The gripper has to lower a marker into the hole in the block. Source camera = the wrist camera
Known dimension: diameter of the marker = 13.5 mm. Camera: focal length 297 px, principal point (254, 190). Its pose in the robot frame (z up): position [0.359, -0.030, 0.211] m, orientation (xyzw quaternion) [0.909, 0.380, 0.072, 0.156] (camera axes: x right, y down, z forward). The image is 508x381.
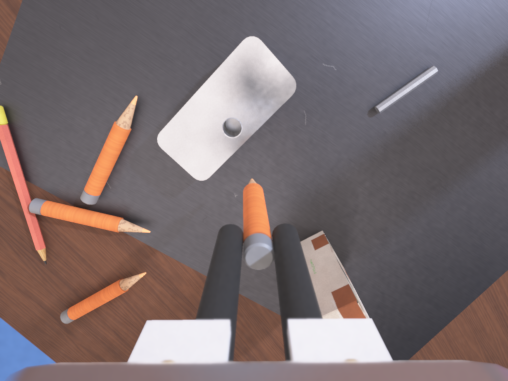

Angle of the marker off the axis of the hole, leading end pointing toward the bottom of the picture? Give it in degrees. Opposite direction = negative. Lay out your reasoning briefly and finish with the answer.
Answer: Leading end at (252, 179)
50 mm back along its center line: (254, 206)
If it were straight, that would be at (252, 204)
The difference has a component of 1.5 px toward the bottom of the picture
At about 1.55 px/mm, that's 1.5 / 1.55 = 1.0 mm
Its tail end leans asin(1.0 / 50) = 1° that way, so its leading end points toward the top of the picture
Answer: -1
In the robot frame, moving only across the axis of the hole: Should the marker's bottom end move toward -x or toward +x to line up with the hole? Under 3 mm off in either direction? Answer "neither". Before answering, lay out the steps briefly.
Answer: Move to the right ≈ -14.6 mm, along [0.70, 0.71, 0.00]
Move toward the bottom of the picture ≈ -37.2 mm, along [0.71, -0.70, 0.00]
x: -14.6 × 0.7 + -37.2 × 0.71 = -36.6 mm
Answer: -x
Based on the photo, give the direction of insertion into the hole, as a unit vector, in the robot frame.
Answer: [0.00, 0.00, -1.00]
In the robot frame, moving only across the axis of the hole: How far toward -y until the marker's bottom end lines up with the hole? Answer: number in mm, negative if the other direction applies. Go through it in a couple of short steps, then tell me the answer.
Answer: Move to the right ≈ -14.6 mm, along [0.70, 0.71, 0.00]
Move toward the bottom of the picture ≈ -37.2 mm, along [0.71, -0.70, 0.00]
y: -14.6 × 0.71 + -37.2 × -0.7 = 15.7 mm
Answer: -15.7
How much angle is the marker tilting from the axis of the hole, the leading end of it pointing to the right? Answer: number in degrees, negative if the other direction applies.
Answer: -1
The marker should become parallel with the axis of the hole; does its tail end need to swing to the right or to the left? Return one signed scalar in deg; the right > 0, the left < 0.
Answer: -1
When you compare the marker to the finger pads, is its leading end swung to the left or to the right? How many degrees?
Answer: 2 degrees left
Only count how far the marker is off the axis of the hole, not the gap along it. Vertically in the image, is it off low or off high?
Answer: Low
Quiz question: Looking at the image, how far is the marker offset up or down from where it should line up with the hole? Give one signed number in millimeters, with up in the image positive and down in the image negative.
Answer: -37.2 mm
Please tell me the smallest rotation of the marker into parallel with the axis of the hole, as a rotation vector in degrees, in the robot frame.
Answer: [0, -2, 0]
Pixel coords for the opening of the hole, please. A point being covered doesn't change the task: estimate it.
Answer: (232, 127)
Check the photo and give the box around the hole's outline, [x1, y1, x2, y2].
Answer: [222, 118, 241, 137]
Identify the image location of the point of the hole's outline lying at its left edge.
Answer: (222, 128)
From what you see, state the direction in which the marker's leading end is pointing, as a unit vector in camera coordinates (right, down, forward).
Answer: [-0.04, -0.36, 0.93]
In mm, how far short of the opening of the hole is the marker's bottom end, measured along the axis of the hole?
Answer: Hard to tell from nearly end-on: probably 0 to 24 mm. A side view would help.
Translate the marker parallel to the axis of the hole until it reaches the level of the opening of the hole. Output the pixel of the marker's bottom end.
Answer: (251, 175)
